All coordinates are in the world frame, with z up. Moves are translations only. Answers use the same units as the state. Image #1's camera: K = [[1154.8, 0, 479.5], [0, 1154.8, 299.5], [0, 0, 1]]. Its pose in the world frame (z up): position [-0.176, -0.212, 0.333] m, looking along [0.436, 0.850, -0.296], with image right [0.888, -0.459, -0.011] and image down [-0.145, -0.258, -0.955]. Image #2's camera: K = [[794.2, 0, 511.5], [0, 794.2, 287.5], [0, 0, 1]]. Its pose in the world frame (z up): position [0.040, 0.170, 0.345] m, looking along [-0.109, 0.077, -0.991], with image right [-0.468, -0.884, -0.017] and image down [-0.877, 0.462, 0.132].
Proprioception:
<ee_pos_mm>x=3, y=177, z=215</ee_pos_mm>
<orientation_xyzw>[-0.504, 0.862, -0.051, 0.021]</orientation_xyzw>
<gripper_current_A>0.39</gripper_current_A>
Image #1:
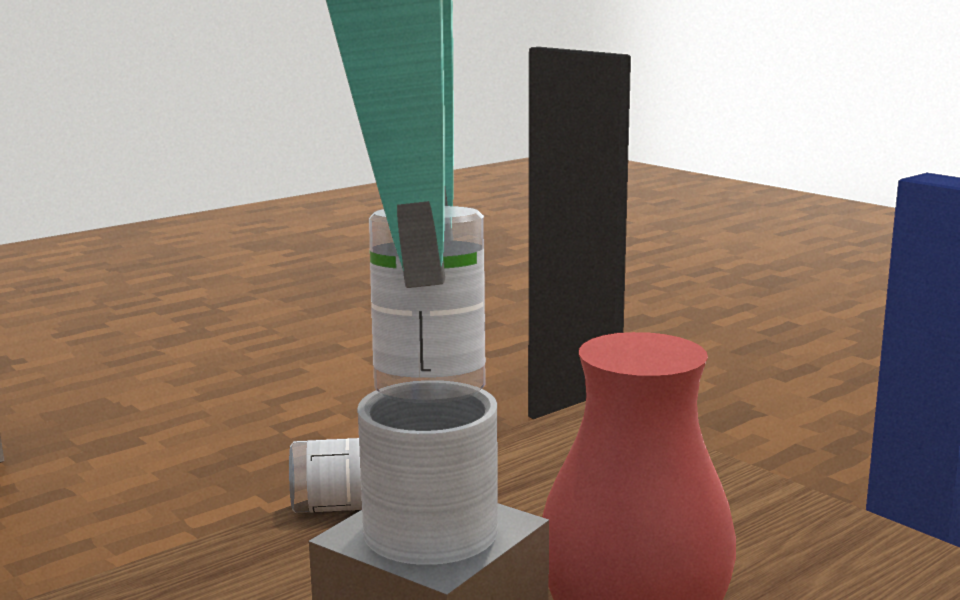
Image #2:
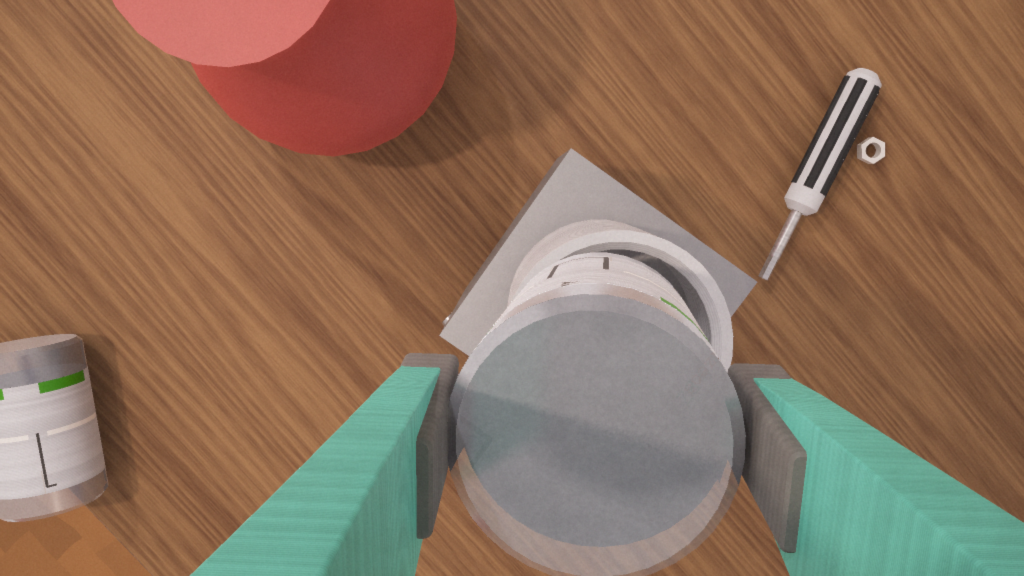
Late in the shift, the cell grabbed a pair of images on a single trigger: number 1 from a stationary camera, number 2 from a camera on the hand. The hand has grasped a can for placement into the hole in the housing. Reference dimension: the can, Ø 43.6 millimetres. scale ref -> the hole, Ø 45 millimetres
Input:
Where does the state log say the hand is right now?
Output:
x=3, y=177, z=215
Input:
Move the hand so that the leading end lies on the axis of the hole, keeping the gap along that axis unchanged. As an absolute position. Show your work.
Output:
Now at x=3, y=177, z=215
Move by x=-3, y=-4, z=0
x: 3 - 3 = 0
y: 177 - 4 = 173
z: 215 + 0 = 215
Final answer: x=0, y=173, z=215
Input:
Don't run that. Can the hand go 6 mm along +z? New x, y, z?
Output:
x=3, y=177, z=221
